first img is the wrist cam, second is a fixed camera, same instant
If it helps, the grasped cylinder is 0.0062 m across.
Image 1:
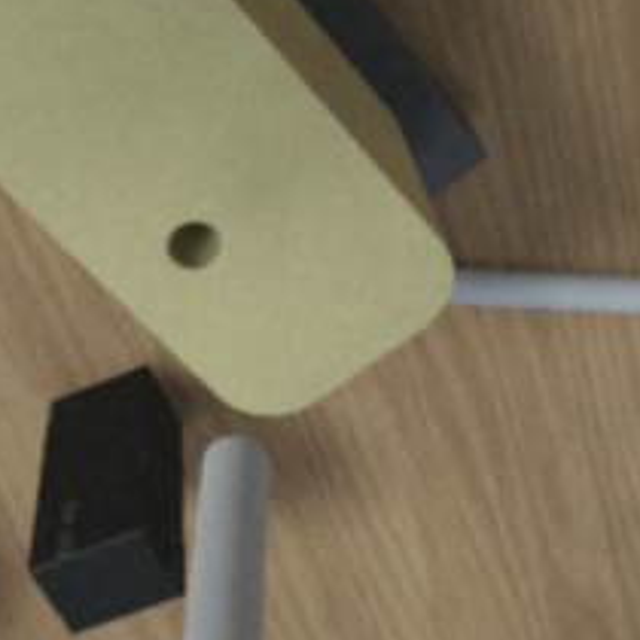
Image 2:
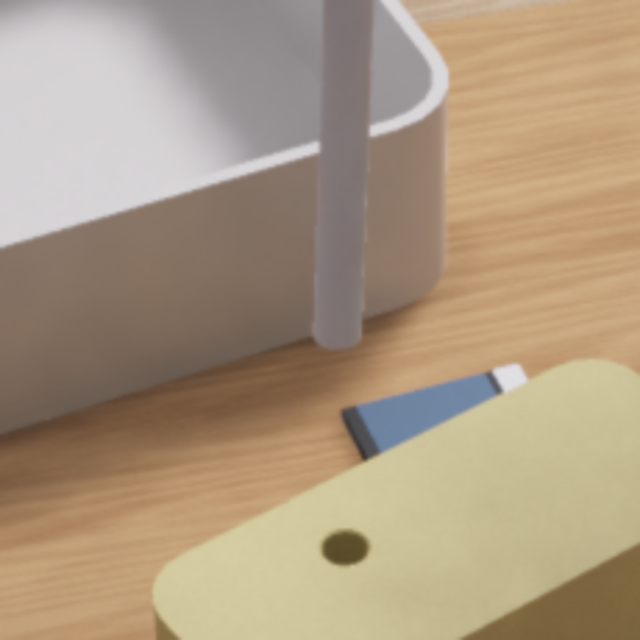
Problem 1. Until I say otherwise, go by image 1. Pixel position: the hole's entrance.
[195, 247]

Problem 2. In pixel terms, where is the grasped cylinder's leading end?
[236, 463]

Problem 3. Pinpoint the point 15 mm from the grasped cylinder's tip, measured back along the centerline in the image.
[228, 570]

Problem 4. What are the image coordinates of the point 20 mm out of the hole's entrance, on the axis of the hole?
[199, 335]

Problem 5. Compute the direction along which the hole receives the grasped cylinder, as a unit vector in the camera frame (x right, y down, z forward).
[-0.03, -0.48, 0.87]

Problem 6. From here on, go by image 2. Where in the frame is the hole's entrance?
[344, 547]

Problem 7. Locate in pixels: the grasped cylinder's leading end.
[337, 335]

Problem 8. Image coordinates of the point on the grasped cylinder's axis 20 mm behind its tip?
[341, 207]

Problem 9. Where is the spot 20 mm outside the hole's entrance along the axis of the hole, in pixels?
[342, 443]

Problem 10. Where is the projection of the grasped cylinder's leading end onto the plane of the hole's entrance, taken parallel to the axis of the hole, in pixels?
[342, 562]

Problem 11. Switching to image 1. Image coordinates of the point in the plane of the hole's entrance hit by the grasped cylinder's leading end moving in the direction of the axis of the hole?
[219, 246]

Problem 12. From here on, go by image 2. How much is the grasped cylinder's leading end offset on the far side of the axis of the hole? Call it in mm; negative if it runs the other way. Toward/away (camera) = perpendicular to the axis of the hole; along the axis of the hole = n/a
-3.0

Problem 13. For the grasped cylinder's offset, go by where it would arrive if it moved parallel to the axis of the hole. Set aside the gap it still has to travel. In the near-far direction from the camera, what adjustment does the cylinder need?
Move it farther from the camera.

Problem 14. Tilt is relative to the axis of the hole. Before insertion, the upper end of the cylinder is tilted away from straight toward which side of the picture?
Right

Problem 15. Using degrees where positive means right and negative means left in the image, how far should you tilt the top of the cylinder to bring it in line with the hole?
-3°

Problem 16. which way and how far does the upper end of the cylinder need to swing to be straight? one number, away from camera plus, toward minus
-5°

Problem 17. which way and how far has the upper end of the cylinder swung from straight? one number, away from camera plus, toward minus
+5°
